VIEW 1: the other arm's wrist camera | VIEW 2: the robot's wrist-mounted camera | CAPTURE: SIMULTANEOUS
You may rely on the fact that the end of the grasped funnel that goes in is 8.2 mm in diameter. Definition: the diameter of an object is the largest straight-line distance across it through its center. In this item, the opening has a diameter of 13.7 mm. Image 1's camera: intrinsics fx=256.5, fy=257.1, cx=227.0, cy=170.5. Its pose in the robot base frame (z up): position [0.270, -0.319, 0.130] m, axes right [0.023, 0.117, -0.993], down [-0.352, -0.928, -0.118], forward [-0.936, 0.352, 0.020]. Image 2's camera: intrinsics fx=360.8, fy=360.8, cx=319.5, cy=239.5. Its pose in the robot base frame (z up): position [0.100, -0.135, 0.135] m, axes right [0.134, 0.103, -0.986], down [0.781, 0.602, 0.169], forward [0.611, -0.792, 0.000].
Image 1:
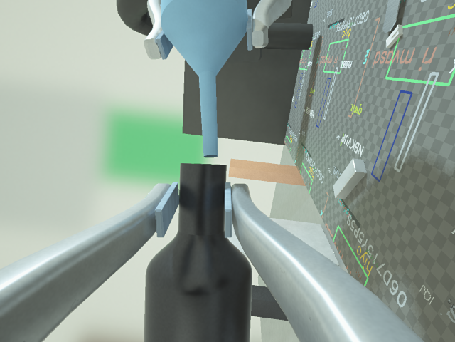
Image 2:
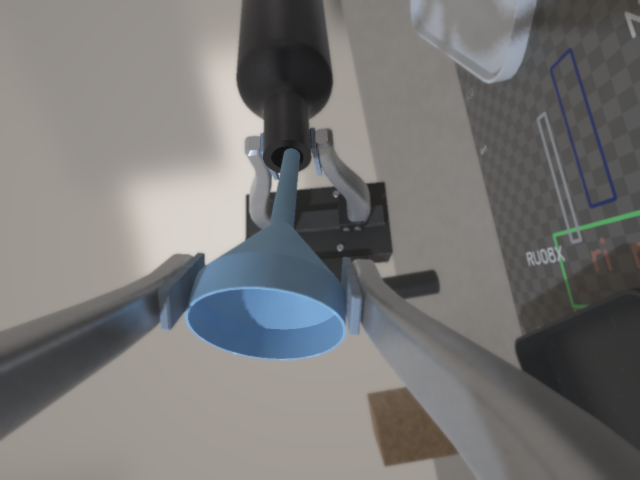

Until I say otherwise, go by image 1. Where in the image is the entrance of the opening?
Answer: [203, 163]
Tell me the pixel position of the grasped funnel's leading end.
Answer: [210, 156]
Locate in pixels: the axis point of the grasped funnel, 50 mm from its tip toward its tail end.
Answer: [206, 56]
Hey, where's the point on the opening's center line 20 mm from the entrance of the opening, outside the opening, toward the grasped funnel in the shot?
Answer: [205, 118]
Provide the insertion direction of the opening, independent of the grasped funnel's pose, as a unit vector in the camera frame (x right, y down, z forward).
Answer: [-0.04, 1.00, 0.03]
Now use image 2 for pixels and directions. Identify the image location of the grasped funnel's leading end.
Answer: [291, 155]
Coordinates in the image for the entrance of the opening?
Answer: [287, 157]
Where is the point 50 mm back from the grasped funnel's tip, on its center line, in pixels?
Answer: [277, 253]
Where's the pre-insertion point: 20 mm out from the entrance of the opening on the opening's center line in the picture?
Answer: [288, 196]
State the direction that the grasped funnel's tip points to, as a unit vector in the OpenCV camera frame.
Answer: [0.04, -0.77, 0.63]
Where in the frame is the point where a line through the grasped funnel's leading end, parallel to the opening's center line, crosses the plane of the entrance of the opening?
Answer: [291, 148]
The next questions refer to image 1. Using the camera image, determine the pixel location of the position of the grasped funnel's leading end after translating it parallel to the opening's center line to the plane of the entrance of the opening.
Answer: [210, 164]
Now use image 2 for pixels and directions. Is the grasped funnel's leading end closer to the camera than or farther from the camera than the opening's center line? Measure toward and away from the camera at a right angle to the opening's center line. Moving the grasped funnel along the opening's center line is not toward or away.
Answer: closer
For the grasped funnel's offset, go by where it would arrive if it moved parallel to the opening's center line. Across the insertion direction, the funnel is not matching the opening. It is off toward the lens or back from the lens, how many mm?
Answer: Toward the lens, 5 mm.
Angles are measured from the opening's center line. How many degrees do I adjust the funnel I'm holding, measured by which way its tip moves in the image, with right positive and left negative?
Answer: -7°
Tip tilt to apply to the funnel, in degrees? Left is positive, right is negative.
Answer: +7°
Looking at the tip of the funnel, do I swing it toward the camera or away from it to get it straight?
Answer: Toward
